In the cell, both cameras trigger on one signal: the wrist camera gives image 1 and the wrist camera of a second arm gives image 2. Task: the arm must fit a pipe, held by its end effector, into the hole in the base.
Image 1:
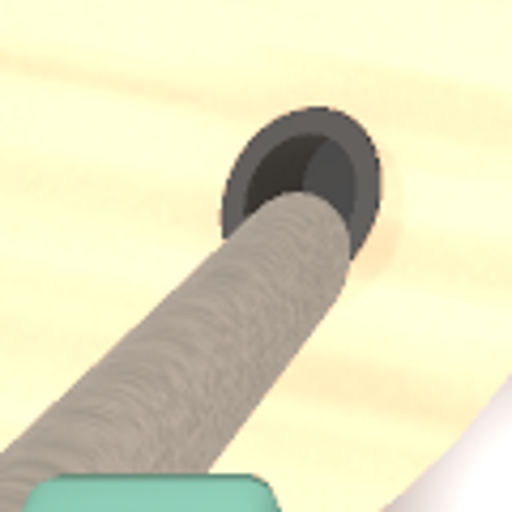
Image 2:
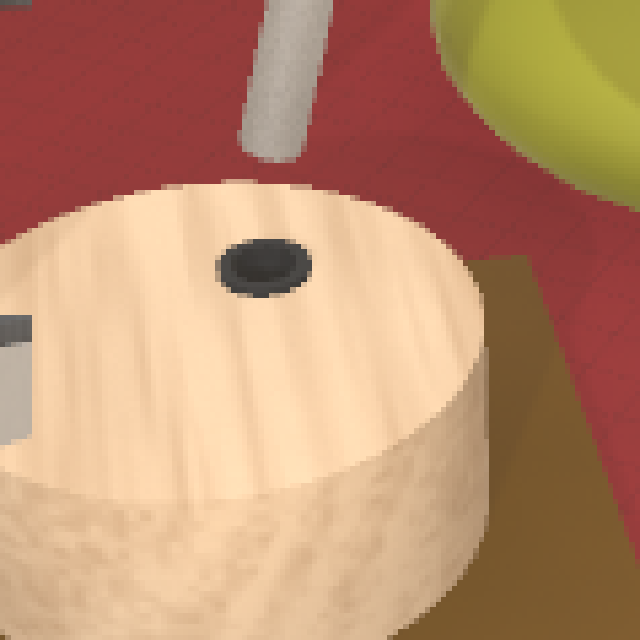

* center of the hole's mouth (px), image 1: [300, 197]
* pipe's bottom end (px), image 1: [291, 261]
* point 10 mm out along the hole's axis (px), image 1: [273, 206]
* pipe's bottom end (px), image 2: [270, 143]
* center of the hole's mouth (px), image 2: [263, 263]
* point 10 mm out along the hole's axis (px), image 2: [258, 196]
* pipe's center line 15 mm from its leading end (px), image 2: [292, 41]
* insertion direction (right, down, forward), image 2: [0.04, 0.86, 0.50]
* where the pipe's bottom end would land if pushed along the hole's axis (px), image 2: [278, 247]
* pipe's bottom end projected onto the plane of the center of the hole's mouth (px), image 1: [331, 241]

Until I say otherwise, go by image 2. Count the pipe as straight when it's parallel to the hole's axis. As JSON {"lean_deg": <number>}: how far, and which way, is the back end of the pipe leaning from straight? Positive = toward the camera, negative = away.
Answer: {"lean_deg": 2}

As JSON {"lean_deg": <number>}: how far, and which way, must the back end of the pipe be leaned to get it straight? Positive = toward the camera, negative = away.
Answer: {"lean_deg": -2}

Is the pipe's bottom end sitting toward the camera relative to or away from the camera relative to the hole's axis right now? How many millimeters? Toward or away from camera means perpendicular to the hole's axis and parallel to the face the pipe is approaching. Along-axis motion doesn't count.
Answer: away, 3.5 mm

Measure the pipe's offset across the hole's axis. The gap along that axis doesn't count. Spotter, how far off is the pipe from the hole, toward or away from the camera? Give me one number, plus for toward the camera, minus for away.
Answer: -3.5 mm
